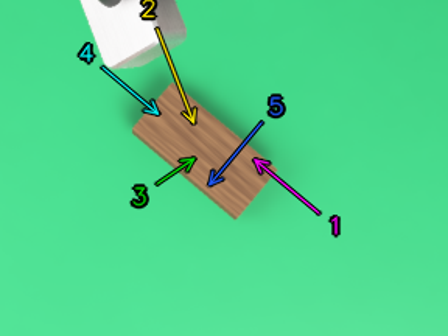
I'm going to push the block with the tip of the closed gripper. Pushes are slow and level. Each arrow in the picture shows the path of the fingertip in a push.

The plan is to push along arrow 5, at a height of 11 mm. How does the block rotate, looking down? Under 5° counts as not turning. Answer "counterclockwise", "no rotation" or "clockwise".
clockwise
